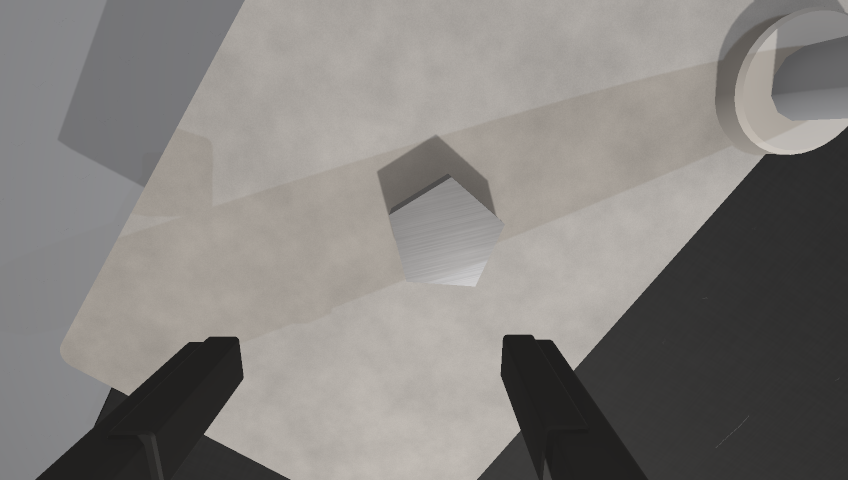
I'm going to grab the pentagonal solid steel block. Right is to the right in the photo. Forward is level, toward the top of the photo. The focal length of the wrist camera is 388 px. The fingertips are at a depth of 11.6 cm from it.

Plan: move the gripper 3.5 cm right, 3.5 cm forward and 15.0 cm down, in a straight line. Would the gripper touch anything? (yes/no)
no
